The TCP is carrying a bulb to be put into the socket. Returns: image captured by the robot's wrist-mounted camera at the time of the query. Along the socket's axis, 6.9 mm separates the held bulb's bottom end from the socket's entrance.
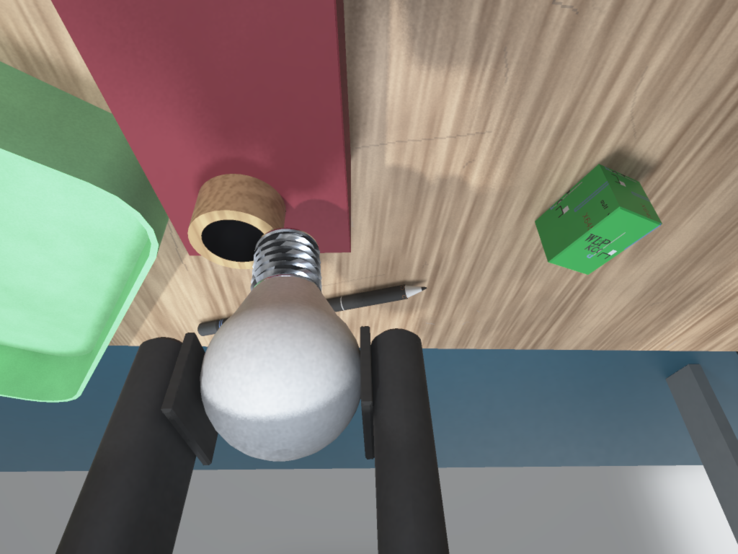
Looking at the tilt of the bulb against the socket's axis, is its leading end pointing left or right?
Left

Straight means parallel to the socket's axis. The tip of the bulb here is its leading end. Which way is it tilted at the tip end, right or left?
left

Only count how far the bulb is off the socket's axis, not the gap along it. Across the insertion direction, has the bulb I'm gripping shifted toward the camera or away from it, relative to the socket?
It has shifted toward the camera.

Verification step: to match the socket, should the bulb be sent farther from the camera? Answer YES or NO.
YES

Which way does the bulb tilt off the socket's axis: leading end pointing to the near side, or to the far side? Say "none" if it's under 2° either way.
Far side

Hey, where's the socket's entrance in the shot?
(235, 242)

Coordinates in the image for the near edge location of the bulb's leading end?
(292, 228)

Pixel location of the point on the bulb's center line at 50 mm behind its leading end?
(283, 438)

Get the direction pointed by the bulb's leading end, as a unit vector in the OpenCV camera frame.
[-0.11, -0.73, 0.67]

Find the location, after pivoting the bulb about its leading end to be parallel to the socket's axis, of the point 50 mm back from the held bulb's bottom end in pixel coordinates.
(265, 450)

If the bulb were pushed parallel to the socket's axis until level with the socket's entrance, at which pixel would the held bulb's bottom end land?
(289, 230)
